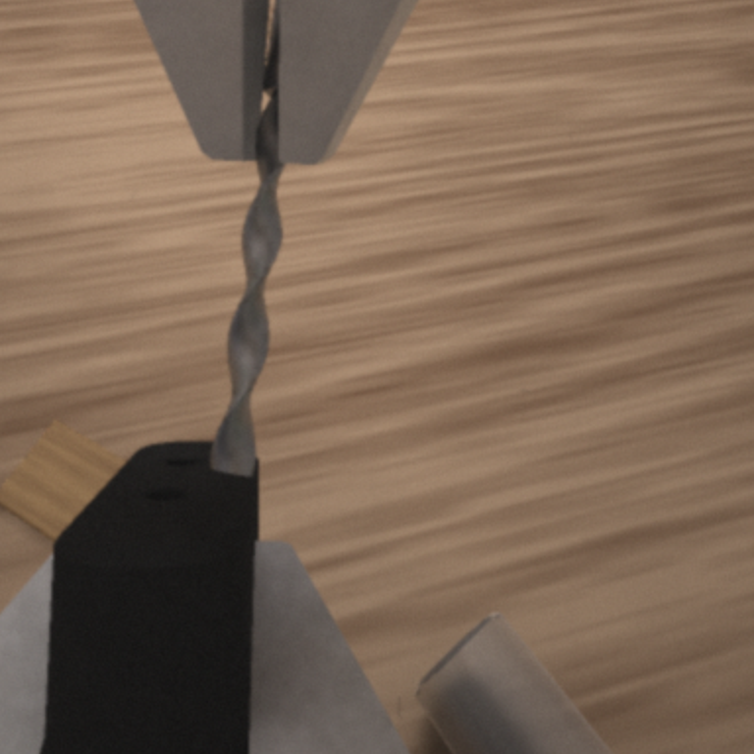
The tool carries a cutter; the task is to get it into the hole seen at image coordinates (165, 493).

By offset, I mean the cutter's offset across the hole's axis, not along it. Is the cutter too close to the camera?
Yes.
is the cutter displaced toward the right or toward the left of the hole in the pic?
toward the right
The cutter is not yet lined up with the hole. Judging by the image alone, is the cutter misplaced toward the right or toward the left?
Toward the right
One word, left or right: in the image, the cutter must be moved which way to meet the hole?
left
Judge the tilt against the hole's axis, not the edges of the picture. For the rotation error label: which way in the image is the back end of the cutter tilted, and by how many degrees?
Right, 9°
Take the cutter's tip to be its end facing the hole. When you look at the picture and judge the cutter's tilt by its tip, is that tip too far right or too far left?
The tip is too far left.
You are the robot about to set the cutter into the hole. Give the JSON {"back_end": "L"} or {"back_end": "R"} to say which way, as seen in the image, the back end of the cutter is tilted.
{"back_end": "R"}
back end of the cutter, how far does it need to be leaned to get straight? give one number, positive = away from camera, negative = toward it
-6°
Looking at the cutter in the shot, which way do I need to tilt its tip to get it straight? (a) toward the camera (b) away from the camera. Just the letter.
b
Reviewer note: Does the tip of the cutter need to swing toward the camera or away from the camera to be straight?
The tip needs to swing 6° away from the camera.
